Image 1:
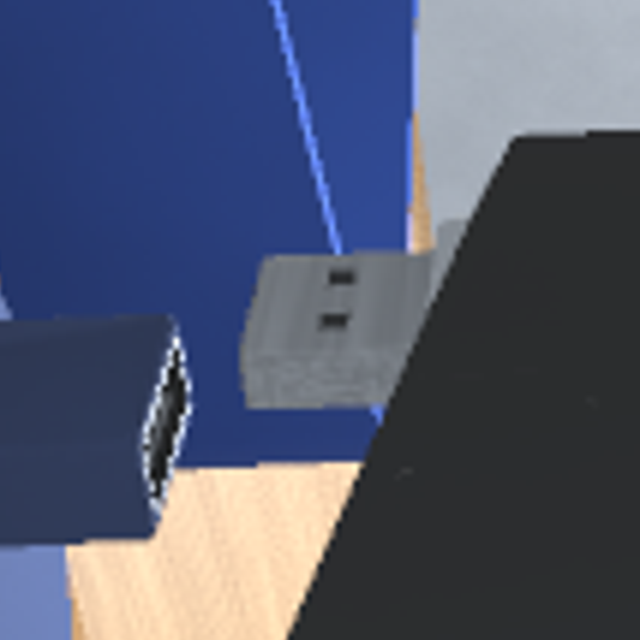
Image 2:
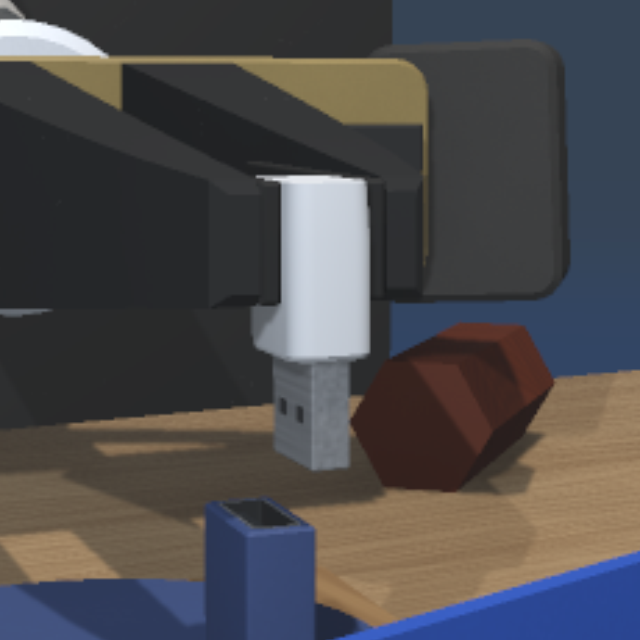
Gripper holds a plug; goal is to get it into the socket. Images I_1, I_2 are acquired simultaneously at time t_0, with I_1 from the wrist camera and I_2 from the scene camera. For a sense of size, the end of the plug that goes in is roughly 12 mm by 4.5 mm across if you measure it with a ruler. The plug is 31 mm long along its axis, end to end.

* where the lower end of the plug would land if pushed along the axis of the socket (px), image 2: [310, 514]
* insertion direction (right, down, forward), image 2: [-0.01, 0.99, 0.11]

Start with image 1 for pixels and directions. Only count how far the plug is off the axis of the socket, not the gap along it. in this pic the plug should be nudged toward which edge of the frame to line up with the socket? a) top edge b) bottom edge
b

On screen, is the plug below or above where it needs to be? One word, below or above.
above
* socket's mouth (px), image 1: [166, 422]
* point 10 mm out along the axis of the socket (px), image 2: [258, 424]
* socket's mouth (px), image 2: [258, 513]
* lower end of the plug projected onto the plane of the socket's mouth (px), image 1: [159, 335]
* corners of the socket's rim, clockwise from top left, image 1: [176, 340], [187, 400], [156, 510], [142, 448]
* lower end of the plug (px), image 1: [254, 331]
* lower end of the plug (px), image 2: [311, 459]
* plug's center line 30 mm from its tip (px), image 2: [309, 188]
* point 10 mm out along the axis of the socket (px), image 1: [318, 415]
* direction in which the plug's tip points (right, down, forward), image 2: [0.00, 0.99, 0.11]
